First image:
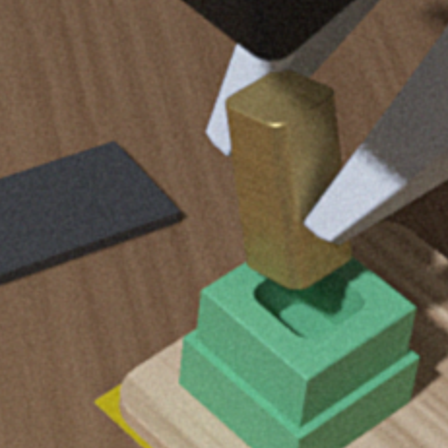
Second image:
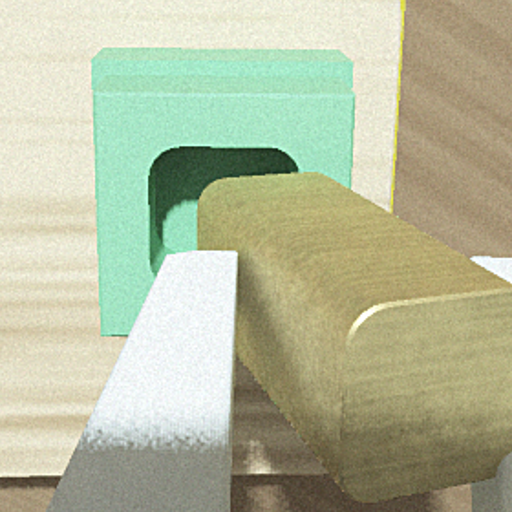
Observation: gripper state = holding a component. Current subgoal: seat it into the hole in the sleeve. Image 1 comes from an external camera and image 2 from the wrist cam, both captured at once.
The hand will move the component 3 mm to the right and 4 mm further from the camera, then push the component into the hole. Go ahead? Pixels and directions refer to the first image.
No. That move goes the wrong way. Swing the component's tail end 13 degrees to the right and 11 degrees nearer to the camera, pivoting on its leading end. Move the component 3 mm to the right and 4 mm nearer to the camera. Then slide it straight in.
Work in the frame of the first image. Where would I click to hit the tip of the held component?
[299, 259]
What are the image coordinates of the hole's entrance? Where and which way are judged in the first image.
[308, 297]
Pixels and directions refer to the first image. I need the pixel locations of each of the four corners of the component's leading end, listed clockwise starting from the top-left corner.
[239, 264], [299, 226], [358, 255], [298, 294]
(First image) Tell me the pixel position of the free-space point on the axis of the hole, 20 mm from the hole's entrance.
[318, 232]
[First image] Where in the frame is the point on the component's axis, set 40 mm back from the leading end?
[279, 97]
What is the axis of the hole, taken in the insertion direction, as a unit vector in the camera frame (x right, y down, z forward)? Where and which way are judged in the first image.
[0.01, 0.68, 0.73]
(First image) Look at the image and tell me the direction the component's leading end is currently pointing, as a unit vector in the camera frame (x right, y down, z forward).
[0.19, 0.82, 0.54]
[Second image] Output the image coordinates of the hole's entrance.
[224, 220]
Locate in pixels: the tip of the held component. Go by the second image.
[267, 245]
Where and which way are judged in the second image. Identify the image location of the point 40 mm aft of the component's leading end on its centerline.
[439, 395]
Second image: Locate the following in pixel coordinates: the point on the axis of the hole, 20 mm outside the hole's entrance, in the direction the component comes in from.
[227, 274]
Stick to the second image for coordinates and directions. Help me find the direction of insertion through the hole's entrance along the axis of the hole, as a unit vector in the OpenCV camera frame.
[-0.04, -0.29, 0.96]
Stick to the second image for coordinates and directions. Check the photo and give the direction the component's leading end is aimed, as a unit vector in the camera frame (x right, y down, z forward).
[-0.33, -0.28, 0.90]
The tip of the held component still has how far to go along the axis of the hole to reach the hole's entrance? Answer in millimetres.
7 mm
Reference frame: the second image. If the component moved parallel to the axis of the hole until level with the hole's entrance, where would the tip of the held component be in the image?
[263, 229]
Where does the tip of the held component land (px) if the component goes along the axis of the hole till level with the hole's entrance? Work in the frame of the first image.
[295, 281]
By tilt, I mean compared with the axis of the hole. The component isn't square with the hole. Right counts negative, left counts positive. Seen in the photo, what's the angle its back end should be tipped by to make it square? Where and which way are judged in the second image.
17°
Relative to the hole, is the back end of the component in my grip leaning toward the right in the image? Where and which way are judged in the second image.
Yes
